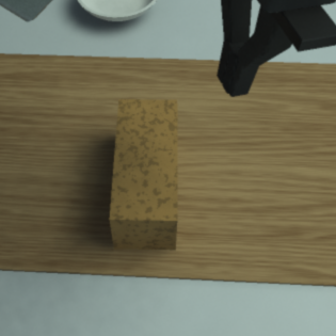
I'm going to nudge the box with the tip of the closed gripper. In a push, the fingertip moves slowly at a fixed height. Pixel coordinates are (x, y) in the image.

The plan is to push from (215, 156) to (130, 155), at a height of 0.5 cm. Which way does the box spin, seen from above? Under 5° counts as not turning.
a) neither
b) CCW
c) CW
b
